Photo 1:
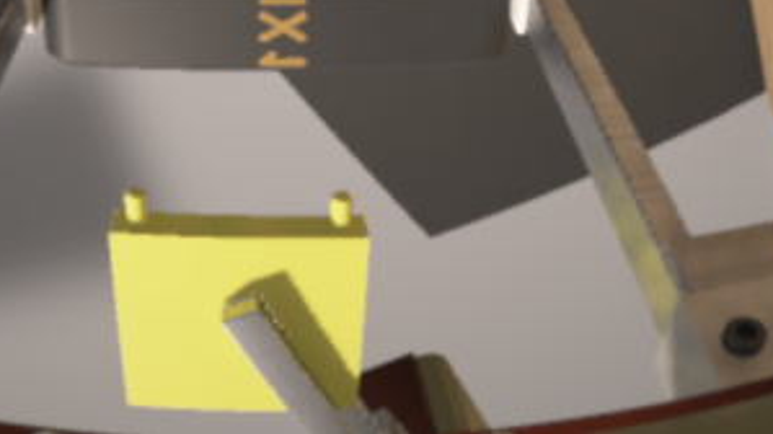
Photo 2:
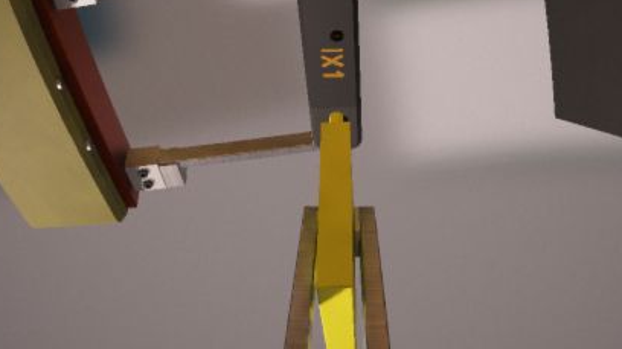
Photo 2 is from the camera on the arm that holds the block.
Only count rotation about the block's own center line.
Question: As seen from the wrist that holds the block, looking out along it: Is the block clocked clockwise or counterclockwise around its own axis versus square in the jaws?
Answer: counterclockwise
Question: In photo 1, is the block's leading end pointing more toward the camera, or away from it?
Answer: toward
